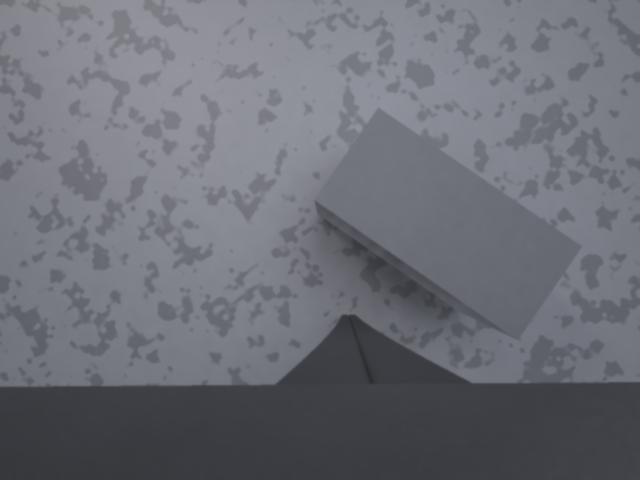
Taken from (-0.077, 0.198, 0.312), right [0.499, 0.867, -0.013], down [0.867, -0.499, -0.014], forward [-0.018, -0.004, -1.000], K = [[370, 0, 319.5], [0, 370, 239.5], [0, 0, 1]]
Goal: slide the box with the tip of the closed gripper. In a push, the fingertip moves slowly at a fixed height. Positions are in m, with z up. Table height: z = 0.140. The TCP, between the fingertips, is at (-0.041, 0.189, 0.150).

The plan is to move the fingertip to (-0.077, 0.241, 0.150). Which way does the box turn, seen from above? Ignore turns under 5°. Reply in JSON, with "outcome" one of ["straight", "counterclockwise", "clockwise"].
{"outcome": "clockwise"}

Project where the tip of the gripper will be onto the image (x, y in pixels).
(409, 196)

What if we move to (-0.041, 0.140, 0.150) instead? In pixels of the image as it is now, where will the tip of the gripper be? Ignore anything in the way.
(250, 381)
